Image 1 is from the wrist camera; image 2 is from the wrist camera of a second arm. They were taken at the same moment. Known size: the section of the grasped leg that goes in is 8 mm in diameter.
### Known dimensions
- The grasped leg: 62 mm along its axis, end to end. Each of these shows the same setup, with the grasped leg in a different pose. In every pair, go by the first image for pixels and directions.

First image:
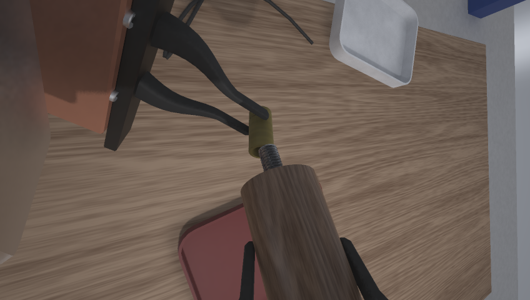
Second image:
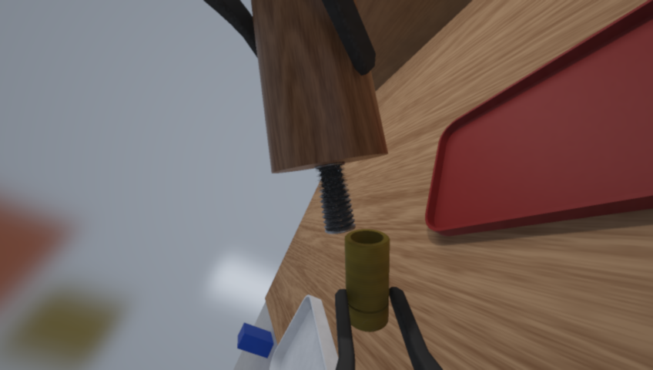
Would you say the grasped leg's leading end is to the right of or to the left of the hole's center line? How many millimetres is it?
Right, 2.6 mm
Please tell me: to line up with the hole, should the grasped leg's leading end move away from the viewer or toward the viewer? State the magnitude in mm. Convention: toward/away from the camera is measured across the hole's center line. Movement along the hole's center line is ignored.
Away, 6.8 mm
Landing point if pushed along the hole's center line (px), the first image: x=267, y=143

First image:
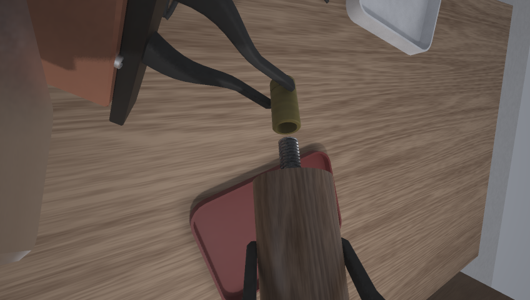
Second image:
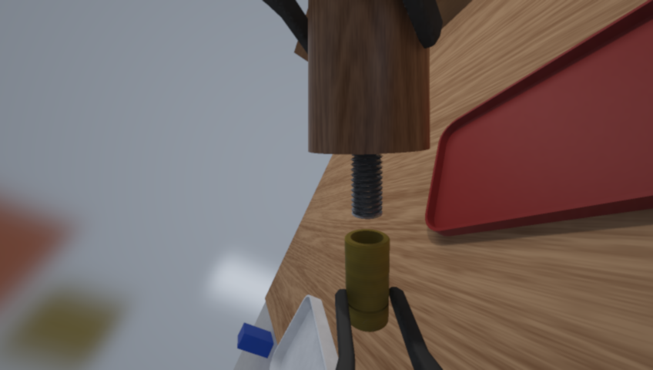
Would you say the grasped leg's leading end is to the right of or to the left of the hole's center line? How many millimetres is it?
0.0 mm
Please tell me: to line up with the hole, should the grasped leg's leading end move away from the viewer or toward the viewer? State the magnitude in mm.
0.0 mm
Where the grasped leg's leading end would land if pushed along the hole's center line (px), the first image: x=286, y=128

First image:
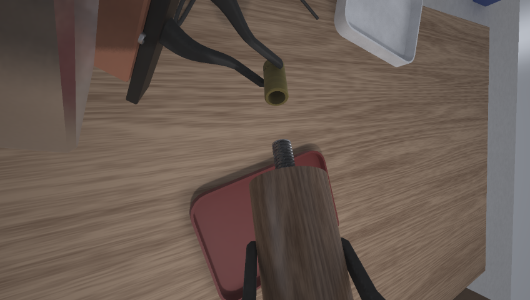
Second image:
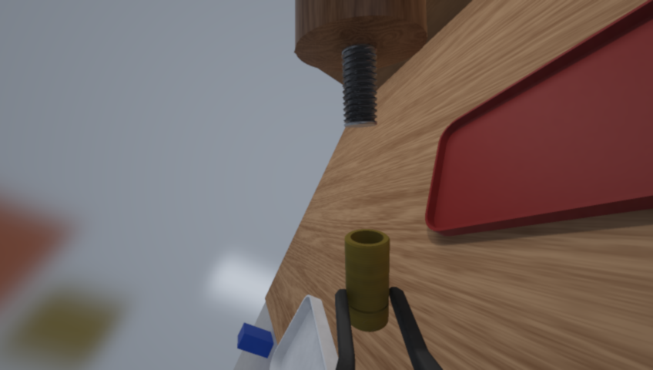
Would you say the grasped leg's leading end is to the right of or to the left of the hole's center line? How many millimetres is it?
Right, 0.2 mm
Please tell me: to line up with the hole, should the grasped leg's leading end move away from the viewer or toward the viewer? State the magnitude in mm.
Away, 2.1 mm
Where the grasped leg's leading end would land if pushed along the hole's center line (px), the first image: x=276, y=94

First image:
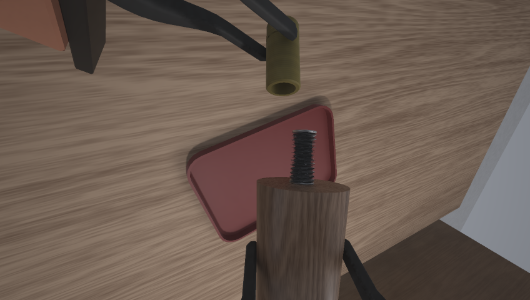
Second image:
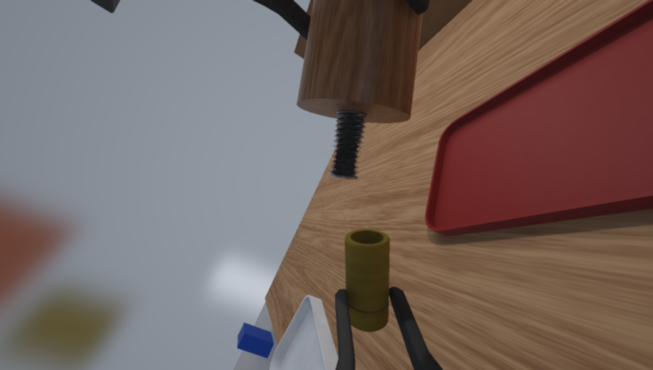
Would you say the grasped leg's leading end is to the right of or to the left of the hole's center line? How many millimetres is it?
Right, 6.6 mm
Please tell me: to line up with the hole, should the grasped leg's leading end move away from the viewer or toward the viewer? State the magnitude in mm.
Away, 1.1 mm
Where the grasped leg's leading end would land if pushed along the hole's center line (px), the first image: x=303, y=86

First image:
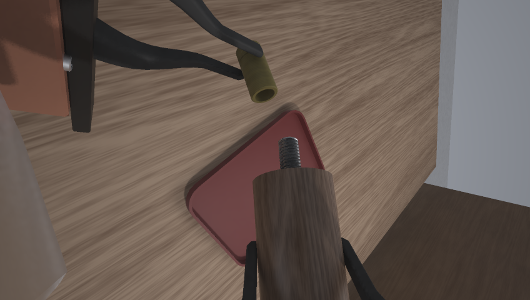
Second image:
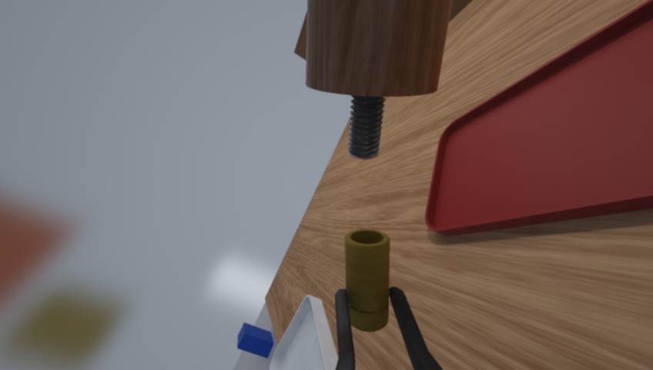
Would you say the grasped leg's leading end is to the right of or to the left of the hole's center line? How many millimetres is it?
Right, 2.4 mm
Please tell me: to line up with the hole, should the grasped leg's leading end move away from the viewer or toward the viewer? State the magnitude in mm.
Toward, 2.3 mm
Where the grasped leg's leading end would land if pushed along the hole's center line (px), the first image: x=271, y=96

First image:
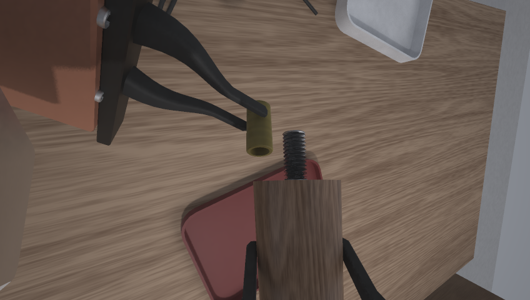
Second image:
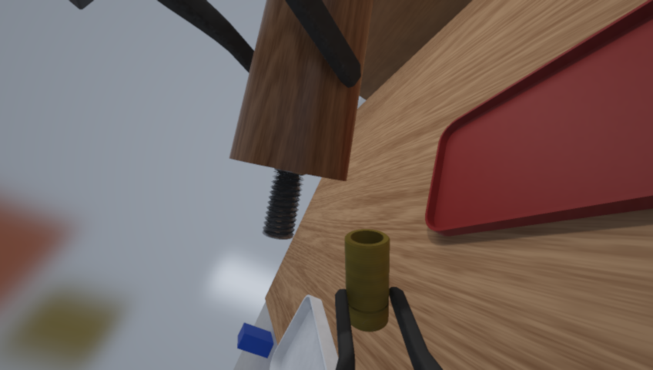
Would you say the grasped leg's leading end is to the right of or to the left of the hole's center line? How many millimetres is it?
Right, 13.5 mm
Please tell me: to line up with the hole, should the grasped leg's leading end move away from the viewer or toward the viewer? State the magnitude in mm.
Away, 18.2 mm
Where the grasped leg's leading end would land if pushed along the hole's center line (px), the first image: x=293, y=127
